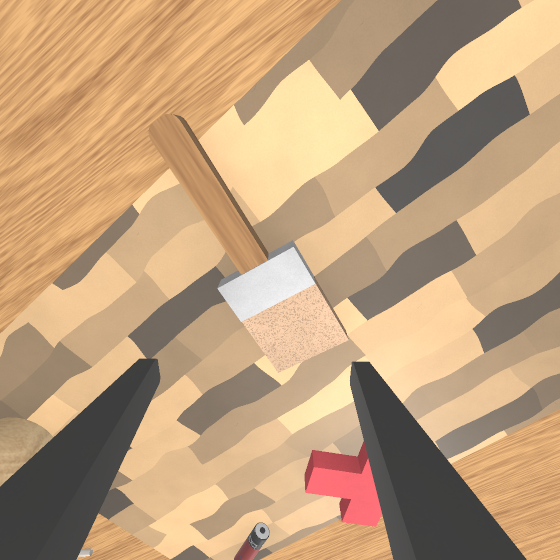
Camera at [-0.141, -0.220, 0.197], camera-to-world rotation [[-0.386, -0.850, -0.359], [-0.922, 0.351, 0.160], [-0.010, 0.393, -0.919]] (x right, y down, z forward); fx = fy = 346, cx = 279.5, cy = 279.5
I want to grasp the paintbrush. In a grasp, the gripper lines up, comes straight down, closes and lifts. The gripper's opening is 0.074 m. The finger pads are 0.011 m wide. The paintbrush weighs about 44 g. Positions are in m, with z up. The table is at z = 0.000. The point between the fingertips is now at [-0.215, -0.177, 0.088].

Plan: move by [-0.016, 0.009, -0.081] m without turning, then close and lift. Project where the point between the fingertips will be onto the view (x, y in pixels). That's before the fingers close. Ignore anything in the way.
[262, 311]

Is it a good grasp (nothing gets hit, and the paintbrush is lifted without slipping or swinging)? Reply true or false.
false
